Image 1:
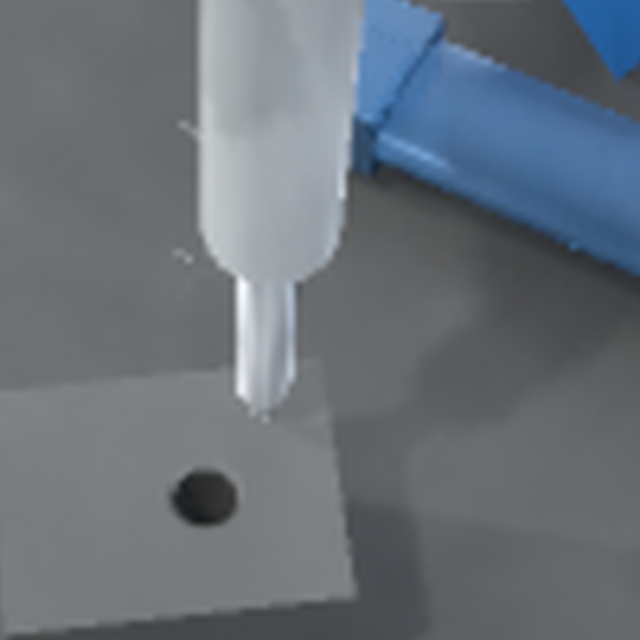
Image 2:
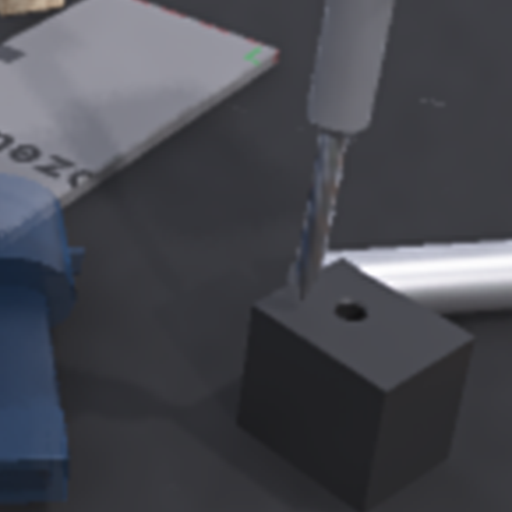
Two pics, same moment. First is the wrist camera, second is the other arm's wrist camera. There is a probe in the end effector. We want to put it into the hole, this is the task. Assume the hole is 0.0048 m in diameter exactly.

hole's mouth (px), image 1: (205, 495)
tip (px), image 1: (261, 415)
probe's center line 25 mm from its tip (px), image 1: (269, 259)
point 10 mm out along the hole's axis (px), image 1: (200, 431)
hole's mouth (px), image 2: (350, 309)
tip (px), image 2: (302, 300)
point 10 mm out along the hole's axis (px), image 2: (360, 253)
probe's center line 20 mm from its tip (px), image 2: (325, 179)
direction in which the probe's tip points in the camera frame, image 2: [-0.13, 0.88, 0.45]
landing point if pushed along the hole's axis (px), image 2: (301, 307)
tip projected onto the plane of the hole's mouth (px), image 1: (261, 423)
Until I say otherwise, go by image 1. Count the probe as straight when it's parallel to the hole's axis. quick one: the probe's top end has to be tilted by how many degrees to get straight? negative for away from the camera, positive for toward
-5°
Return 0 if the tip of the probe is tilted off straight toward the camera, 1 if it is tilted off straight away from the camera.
1
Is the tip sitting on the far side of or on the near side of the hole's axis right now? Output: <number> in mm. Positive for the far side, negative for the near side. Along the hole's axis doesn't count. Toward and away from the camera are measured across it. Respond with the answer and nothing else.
5.8
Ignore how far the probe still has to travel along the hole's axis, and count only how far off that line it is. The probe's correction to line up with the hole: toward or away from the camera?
Toward
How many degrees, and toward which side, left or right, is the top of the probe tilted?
2 degrees, right
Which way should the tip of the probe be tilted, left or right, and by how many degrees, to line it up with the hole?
Right, 2 degrees
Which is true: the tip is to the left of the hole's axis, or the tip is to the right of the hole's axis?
right
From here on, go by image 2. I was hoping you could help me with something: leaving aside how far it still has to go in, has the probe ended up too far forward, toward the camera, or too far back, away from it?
forward
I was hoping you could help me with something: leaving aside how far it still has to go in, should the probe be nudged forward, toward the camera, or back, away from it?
back
